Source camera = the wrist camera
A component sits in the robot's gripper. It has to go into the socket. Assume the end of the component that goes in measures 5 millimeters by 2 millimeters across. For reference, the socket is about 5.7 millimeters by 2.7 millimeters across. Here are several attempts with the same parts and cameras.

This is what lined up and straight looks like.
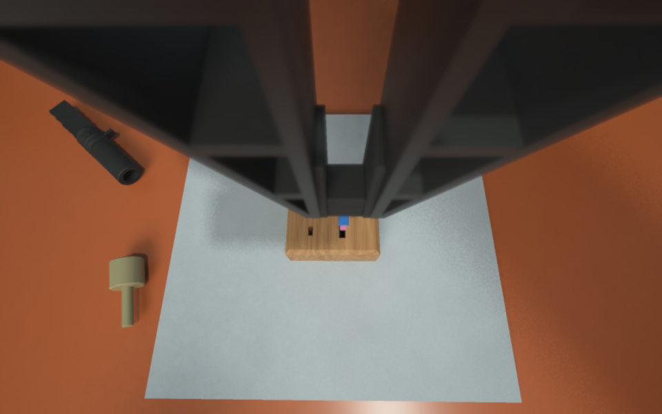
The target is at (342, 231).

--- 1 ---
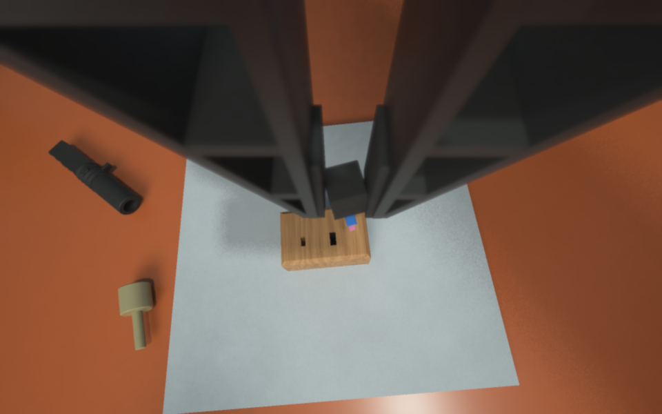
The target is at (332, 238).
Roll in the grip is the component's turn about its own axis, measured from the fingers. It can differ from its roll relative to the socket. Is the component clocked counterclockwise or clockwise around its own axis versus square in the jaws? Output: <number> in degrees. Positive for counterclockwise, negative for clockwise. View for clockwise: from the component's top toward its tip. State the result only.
14

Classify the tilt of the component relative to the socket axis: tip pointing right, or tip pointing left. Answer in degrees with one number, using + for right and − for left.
3

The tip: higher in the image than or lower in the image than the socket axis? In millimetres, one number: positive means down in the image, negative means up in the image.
-1.0

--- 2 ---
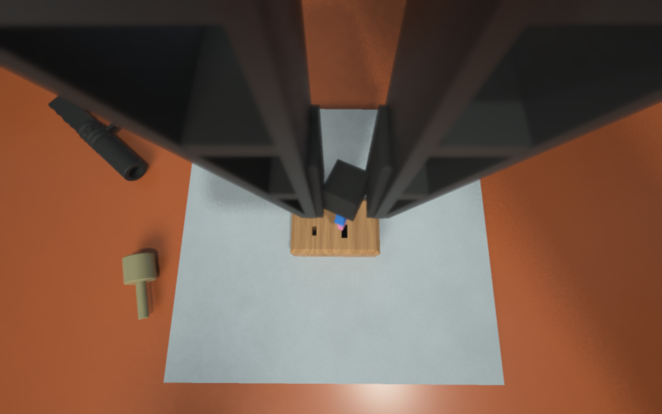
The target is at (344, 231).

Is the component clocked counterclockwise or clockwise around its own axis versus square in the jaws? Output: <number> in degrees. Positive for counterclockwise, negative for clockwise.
-25

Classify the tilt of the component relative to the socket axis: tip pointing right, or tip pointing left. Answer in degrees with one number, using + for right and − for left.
1

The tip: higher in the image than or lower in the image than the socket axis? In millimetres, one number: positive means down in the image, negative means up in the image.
0.0

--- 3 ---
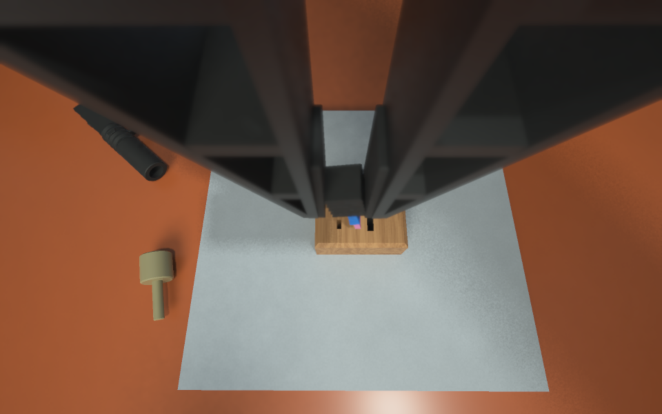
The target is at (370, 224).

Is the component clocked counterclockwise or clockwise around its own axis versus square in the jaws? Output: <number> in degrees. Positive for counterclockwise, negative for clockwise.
0

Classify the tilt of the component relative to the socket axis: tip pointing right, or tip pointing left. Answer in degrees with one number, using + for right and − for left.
9

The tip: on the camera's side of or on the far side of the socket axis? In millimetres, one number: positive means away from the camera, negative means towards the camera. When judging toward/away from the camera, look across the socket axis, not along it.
-4.4

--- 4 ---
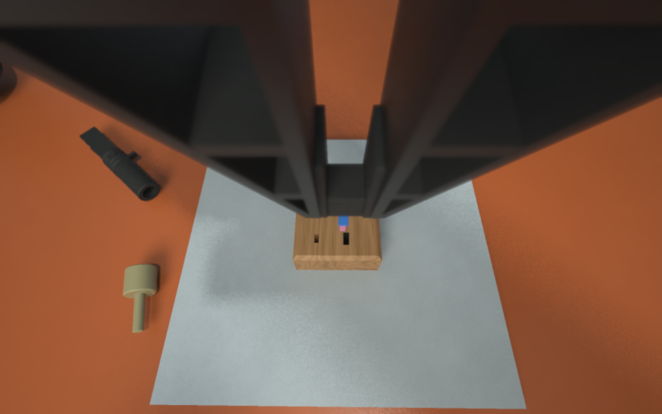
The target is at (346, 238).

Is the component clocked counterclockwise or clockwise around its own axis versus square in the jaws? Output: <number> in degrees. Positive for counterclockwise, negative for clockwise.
0

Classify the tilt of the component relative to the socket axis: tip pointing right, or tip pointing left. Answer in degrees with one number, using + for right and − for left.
-1

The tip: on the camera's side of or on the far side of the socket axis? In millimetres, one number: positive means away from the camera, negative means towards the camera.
-2.4

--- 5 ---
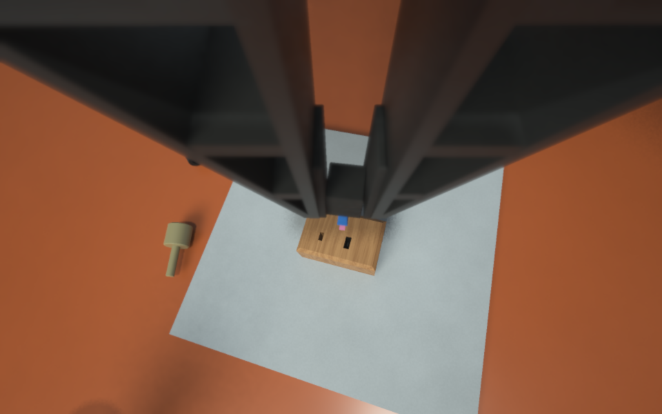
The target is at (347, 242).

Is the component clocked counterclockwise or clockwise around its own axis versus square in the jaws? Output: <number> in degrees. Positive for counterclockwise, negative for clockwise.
-7

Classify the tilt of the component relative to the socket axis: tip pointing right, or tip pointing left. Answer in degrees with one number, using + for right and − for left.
-6

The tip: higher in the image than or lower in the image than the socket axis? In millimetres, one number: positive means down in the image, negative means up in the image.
0.1

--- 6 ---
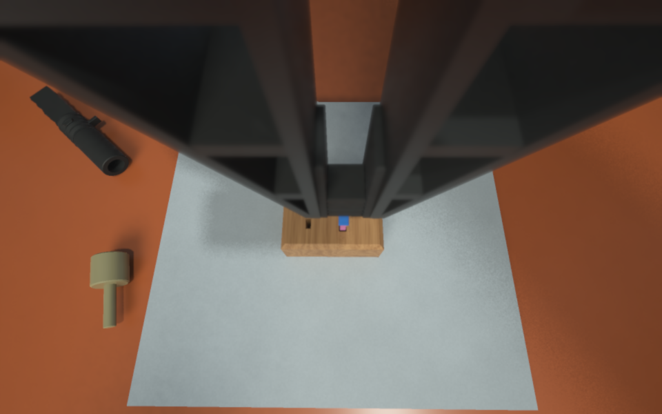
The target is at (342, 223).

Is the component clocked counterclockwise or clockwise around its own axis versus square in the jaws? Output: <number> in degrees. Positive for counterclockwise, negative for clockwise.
0

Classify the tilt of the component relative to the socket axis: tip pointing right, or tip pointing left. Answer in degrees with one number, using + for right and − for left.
0

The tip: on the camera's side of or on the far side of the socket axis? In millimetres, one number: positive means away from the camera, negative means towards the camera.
0.0

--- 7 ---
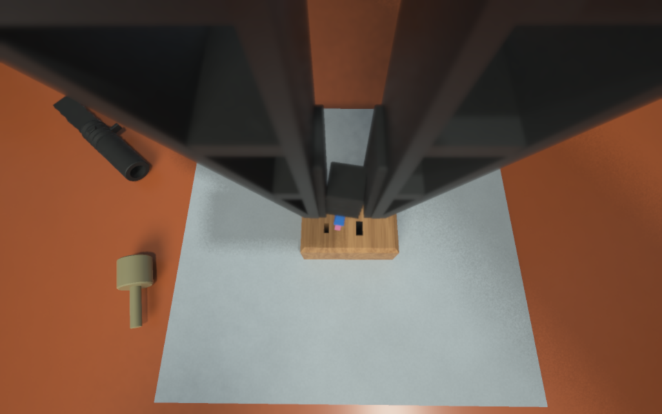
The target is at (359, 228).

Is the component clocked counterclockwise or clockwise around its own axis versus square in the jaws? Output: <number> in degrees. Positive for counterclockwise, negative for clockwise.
-8

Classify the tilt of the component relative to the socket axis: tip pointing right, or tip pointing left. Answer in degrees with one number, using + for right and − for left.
-3
